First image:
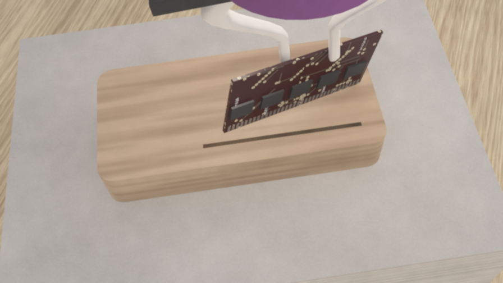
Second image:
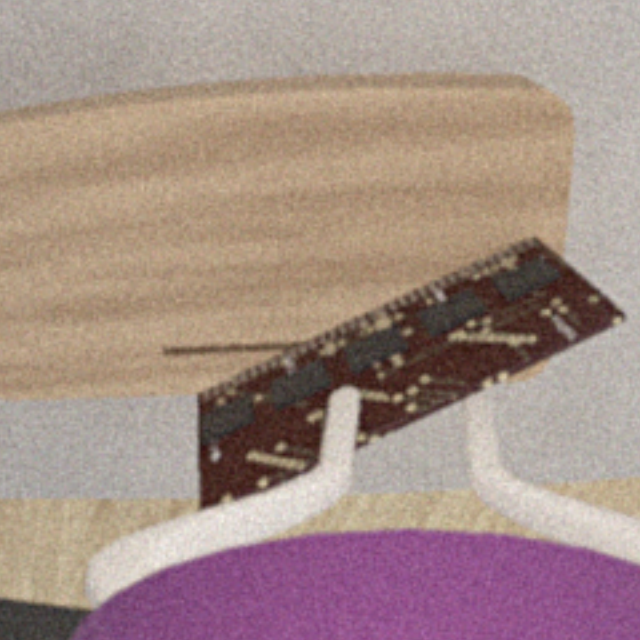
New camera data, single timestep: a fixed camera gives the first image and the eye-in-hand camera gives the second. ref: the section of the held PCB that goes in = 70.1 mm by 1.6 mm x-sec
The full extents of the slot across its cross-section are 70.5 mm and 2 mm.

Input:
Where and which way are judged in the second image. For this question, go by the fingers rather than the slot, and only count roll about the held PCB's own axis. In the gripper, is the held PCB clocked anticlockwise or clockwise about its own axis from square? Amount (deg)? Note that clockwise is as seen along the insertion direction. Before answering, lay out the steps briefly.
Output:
Across its leading end, its midline runs from [205, 393] to [528, 240]
Square in the fingers, that would run from [183, 339] to [534, 296]
So it's rolled about 21° anticlockwise
Final answer: anticlockwise, 21°
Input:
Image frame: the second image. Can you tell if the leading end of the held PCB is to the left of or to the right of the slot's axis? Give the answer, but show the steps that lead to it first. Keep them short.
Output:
Leading end at [366, 315], slot at [332, 344]
Gap along the axis ≈ 6.9 mm
Pushed straight in, it lands at [365, 299]
Its miss has a component of 32.5 px to the right
Scale that way ≈ 5.09 px/mm
Offset = 32.5 / 5.09 = 6.4 mm
Final answer: right
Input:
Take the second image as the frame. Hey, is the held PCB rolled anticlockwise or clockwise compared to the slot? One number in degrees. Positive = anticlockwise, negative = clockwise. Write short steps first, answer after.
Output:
Across its leading end, its midline runs from [205, 393] to [528, 240]
Matched to the slot, that would run from [183, 339] to [534, 296]
So it's rolled about 21° anticlockwise
Final answer: 21
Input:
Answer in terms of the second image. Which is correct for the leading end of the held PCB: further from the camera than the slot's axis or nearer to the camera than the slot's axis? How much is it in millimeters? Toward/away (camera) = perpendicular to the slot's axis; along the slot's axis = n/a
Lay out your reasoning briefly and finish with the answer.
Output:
The second image: leading end at [366, 315], slot at [332, 344]
The first image: leading end at [294, 105], slot at [282, 135]
Let g be the gap along the axis, d the offset away from the second image's camera, and s the offset to the right in the second image
s ≈ 6.4 mm
In the second image it looks -5.6 mm out along the axis: 0.49 g + 0.87 d - 0.04 s = -5.6
In the first image it looks 12.7 mm out along the axis: 0.53 g - 0.84 d + 0.1 s = 12.7
Solving: g = 6.9 mm, d = -10.0 mm
Final answer: nearer, 10.0 mm
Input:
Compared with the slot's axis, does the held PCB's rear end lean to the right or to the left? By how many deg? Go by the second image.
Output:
right, 11°
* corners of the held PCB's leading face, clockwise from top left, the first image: [225, 129], [355, 81], [356, 84], [227, 132]
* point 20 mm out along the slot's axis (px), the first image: [282, 109]
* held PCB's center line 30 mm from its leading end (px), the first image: [309, 60]
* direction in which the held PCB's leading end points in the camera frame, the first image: [-0.14, 0.55, 0.83]
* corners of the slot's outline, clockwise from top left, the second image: [166, 347], [502, 334], [501, 342], [168, 355]
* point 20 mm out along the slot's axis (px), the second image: [330, 400]
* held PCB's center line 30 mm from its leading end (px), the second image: [408, 404]
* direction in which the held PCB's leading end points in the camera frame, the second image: [-0.25, -0.51, 0.83]
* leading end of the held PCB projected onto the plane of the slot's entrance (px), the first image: [293, 114]
